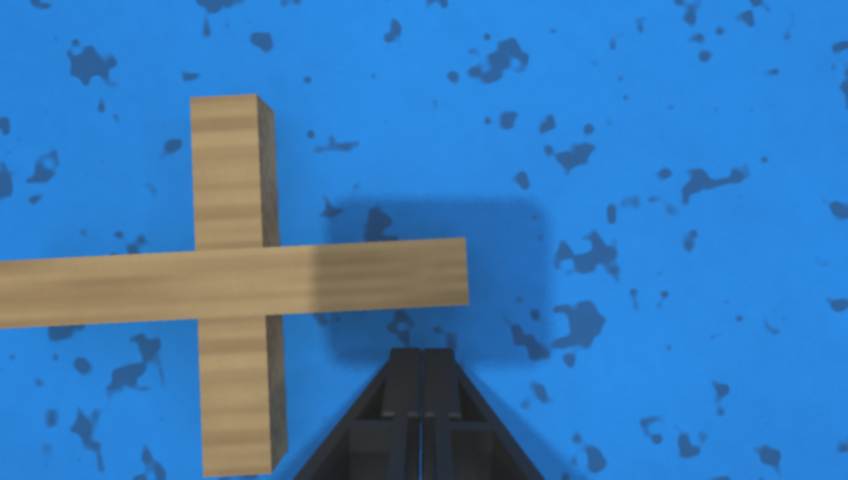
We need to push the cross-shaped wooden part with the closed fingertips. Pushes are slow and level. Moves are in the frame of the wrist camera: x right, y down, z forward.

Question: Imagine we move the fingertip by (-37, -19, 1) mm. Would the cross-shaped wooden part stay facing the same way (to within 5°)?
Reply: Yes.
